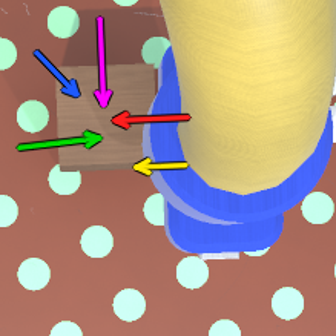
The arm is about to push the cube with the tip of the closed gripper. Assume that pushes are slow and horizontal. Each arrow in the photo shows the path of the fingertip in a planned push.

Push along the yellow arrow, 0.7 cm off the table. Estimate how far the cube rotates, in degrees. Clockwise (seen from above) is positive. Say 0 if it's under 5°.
8
